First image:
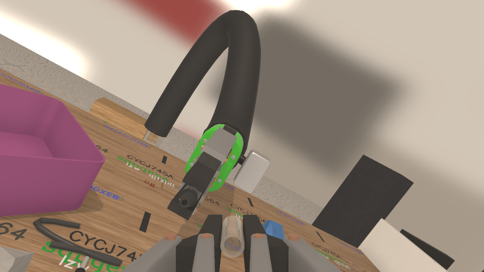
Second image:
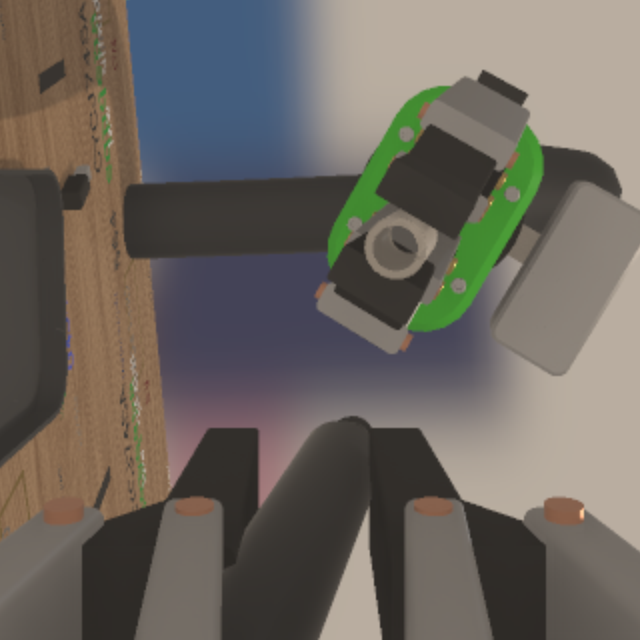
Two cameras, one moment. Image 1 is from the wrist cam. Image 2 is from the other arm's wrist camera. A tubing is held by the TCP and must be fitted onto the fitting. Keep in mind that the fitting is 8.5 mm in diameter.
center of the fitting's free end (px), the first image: [184, 202]
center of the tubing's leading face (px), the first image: [232, 225]
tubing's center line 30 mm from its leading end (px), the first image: [232, 244]
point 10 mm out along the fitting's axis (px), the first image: [181, 206]
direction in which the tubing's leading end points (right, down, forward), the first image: [-0.02, 0.01, 1.00]
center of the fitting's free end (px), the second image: [355, 434]
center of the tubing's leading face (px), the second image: [395, 248]
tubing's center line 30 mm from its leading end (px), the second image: [410, 234]
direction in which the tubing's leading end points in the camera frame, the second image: [-0.20, 0.00, -0.98]
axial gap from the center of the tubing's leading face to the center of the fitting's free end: 11.7 mm
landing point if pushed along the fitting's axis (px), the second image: [387, 254]
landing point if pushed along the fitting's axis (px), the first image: [232, 219]
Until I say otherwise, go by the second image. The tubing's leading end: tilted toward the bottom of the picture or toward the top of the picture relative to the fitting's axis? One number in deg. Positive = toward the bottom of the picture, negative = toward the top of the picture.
0
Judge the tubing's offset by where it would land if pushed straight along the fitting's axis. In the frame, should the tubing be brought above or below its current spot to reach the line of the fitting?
Below
